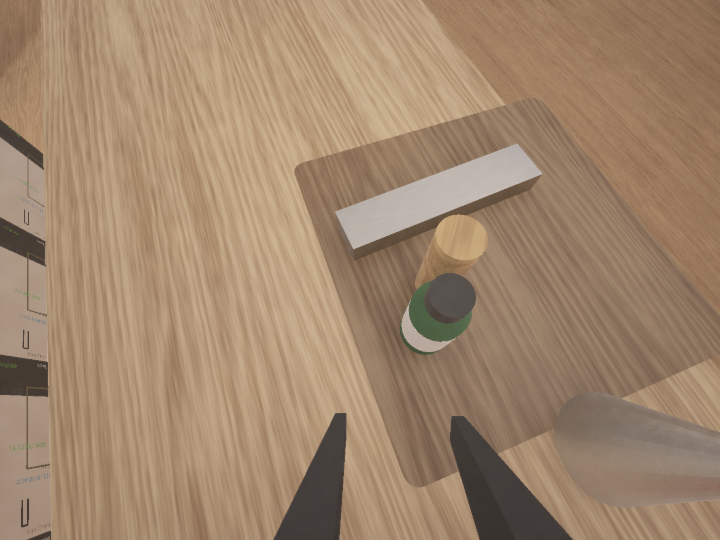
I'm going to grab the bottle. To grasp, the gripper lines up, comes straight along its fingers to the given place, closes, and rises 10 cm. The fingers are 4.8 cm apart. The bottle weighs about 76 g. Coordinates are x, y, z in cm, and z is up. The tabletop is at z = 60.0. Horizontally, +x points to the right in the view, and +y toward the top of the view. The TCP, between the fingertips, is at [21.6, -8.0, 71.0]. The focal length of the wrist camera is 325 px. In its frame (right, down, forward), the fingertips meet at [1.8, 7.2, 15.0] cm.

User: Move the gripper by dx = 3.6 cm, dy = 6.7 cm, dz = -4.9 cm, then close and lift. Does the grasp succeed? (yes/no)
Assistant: yes

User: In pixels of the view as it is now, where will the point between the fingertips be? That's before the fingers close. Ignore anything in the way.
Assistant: [439, 313]

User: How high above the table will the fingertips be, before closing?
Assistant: 6.1 cm

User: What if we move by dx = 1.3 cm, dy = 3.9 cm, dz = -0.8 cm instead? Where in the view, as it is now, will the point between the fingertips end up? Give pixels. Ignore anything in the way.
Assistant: [417, 344]

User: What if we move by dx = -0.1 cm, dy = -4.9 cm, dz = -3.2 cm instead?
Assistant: [393, 532]

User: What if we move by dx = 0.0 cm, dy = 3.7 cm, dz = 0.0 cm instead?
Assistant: [395, 343]

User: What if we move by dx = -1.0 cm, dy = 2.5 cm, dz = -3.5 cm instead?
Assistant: [372, 375]

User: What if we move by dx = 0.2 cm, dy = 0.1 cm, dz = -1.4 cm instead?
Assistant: [399, 421]

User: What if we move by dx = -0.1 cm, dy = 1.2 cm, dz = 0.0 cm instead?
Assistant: [395, 397]

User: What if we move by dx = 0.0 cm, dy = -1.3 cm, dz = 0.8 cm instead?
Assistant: [401, 460]
